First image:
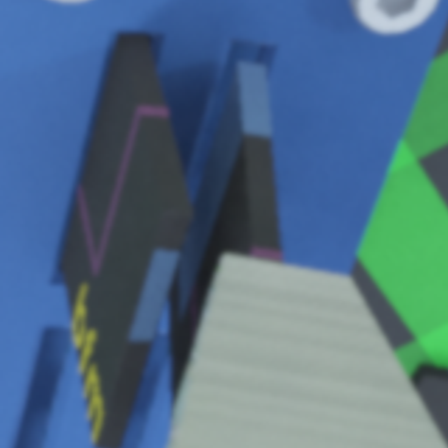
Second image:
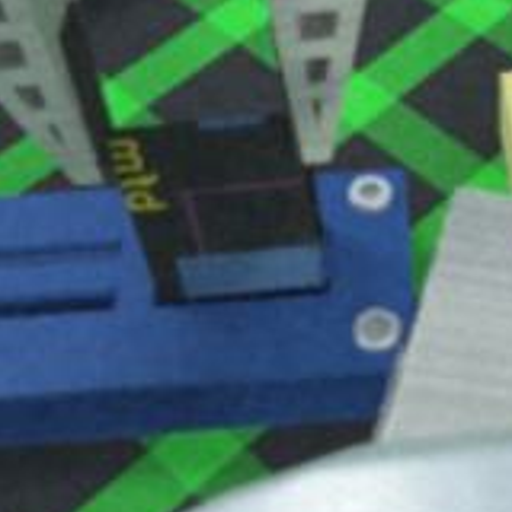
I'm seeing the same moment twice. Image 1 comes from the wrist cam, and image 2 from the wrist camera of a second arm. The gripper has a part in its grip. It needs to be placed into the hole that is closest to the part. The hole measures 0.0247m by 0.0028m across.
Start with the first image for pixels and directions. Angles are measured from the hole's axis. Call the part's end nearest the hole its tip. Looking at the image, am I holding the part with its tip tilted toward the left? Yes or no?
No
